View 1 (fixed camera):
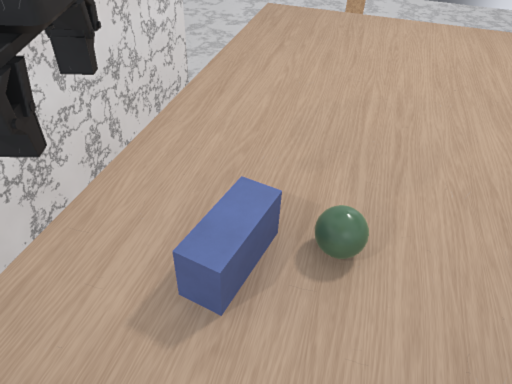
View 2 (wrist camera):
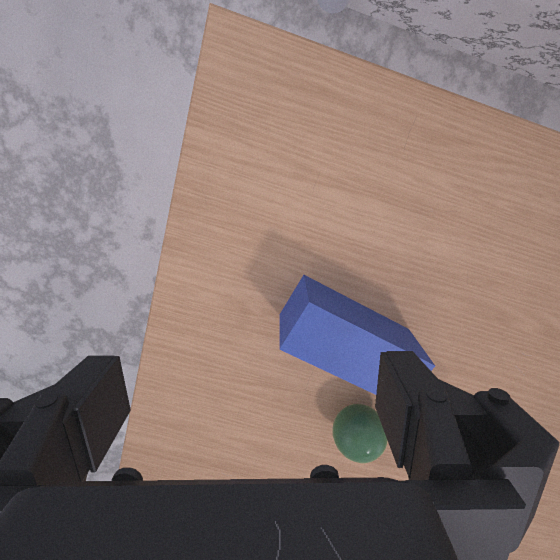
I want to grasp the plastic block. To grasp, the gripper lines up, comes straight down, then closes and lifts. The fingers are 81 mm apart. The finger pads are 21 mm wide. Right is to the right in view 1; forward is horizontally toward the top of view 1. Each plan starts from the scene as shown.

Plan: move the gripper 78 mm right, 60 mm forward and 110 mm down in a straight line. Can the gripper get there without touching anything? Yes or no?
Yes

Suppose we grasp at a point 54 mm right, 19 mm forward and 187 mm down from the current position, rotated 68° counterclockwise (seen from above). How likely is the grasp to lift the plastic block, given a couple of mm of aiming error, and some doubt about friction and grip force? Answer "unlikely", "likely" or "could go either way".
unlikely

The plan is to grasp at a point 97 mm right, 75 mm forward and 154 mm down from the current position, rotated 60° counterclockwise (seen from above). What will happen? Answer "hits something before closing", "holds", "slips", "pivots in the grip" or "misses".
misses

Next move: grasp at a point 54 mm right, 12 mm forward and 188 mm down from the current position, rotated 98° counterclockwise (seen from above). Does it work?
No

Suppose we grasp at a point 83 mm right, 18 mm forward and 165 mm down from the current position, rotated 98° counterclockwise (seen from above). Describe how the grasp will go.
It slips out as the fingers close.

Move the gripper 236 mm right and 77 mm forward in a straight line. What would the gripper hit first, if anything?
Nothing

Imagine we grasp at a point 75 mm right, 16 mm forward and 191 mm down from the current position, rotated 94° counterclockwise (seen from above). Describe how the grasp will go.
It slips out as the fingers close.

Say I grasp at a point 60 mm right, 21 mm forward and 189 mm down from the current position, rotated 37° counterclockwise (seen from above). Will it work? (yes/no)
no

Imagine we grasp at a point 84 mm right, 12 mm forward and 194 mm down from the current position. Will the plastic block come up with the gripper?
No

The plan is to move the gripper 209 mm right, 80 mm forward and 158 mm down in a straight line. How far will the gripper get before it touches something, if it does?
All the way
